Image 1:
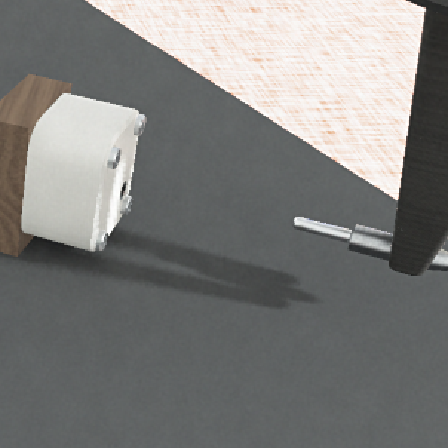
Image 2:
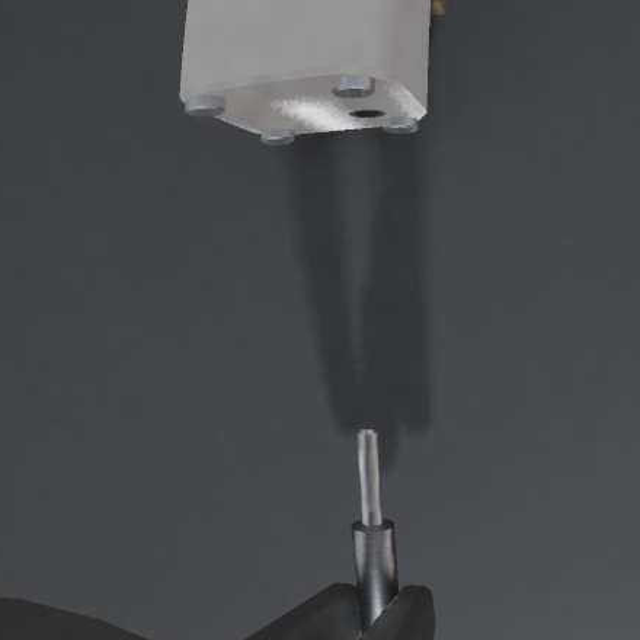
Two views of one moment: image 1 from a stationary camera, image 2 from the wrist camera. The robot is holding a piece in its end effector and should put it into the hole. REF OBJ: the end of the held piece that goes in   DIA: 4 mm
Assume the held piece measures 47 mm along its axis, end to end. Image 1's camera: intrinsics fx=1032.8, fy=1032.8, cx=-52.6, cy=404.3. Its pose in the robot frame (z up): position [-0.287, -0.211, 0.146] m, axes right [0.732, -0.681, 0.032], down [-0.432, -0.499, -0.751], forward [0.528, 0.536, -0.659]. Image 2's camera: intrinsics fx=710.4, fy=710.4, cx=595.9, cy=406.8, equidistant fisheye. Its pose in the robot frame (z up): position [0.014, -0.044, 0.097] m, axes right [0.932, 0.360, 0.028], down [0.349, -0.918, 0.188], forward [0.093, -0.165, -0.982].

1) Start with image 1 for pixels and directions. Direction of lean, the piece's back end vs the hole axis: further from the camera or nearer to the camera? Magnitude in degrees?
Nearer, 1°

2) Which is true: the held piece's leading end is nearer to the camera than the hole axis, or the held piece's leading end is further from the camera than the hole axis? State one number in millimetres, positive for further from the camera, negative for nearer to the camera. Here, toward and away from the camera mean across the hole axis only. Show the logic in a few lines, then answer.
Image 1: tip at (293,221), hole at (122,190)
Image 2: tip at (367,428), hole at (367,113)
Let g be the gap along the axis, d the offset away from image 1's camera, and s the offset downward in image 1
s ≈ -3.8 mm
In image 1 it looks 54.3 mm out along the axis: 0.98 g + 0.21 d = 54.3
In image 2 it looks -1.1 mm across the axis (right is positive): 0.98 d - 0.21 s = -1.1
Solving: g = 55.8 mm, d = -1.9 mm
So: -1.9

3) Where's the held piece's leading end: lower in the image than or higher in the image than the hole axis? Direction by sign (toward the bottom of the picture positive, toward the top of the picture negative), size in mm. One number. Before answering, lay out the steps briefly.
Tip at (293,221), hole at (122,190)
Gap along the axis ≈ 56.0 mm
Pushed straight in, it lands at (124,179)
Its miss has a component of 11.8 px toward the top of the picture
Scale that way ≈ 3.09 px/mm
Offset = 11.8 / 3.09 = 3.8 mm
So: -3.8
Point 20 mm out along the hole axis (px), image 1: (180,205)
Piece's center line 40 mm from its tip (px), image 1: (425,256)
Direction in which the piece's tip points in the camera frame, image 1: [-0.89, -0.32, 0.33]
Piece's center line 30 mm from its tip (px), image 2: (377,584)
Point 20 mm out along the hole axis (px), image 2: (366,223)
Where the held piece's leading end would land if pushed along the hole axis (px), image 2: (361,108)
